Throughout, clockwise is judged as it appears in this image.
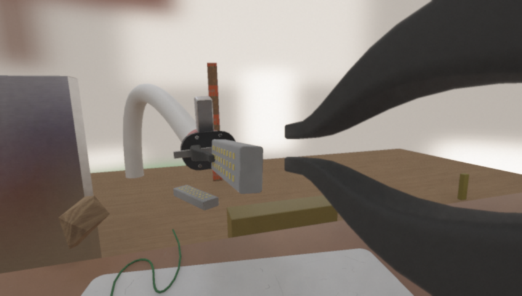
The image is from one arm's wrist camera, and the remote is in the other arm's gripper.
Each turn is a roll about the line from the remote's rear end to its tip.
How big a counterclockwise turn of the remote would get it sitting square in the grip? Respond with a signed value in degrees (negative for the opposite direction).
7
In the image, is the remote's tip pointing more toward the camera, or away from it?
toward
